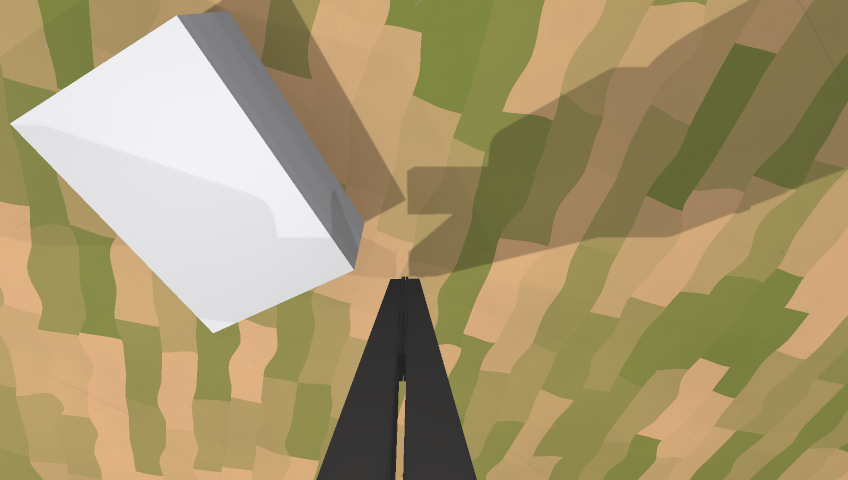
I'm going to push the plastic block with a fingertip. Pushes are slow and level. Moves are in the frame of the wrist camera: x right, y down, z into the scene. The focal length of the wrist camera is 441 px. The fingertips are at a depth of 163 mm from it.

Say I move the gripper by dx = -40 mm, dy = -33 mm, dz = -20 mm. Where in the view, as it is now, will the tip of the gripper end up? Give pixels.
(278, 193)

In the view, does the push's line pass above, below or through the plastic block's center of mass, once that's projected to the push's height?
Above it

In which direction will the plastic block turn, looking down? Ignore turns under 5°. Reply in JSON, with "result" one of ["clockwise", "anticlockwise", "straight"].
{"result": "anticlockwise"}

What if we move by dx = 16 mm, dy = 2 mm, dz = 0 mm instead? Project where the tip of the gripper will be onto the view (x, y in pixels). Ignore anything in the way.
(449, 295)

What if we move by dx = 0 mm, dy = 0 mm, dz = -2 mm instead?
(405, 289)
